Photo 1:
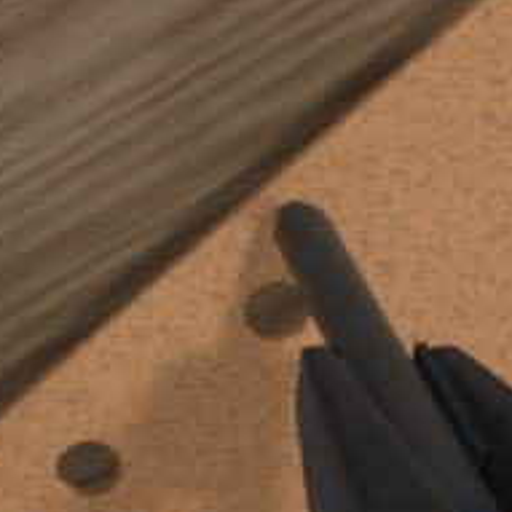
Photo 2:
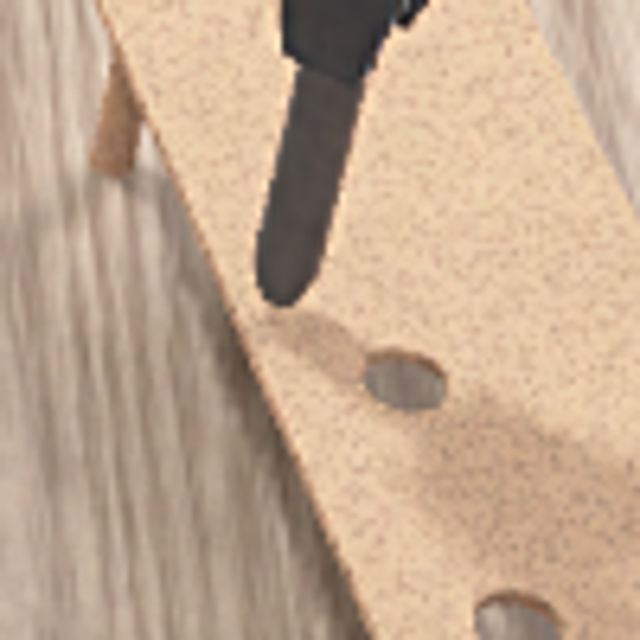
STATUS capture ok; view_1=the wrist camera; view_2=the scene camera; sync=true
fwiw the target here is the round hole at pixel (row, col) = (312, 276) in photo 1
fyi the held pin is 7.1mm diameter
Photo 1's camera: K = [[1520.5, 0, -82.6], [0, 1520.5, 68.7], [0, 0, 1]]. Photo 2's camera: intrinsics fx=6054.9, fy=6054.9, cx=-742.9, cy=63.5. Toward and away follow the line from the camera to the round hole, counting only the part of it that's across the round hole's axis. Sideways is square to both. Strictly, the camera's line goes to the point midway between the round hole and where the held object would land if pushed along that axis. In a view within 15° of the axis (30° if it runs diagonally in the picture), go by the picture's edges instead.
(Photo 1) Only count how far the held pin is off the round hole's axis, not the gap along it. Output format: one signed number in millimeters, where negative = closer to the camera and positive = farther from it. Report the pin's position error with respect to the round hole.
-13
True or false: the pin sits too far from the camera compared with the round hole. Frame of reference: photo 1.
False
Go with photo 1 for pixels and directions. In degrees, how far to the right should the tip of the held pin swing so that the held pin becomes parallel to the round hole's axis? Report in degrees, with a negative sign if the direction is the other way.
0
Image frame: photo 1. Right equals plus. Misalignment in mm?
7 mm
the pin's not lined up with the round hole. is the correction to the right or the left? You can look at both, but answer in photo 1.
to the left
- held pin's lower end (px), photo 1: (294, 215)
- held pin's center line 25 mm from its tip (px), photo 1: (348, 315)
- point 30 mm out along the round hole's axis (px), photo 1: (335, 449)
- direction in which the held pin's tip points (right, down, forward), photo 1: [0.00, -0.35, 0.94]
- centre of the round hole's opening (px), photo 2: (405, 379)
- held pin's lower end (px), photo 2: (279, 293)
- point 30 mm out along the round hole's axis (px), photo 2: (466, 160)
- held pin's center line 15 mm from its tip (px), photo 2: (305, 184)
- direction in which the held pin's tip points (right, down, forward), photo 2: [-0.06, 0.75, 0.66]
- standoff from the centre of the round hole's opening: 2 mm
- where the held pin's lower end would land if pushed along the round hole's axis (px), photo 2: (275, 310)
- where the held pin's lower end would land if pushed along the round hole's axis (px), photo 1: (290, 207)
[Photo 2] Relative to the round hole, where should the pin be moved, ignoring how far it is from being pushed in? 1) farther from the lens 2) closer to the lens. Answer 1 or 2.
2
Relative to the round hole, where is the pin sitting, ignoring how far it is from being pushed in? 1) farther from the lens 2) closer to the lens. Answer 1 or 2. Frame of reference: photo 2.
1
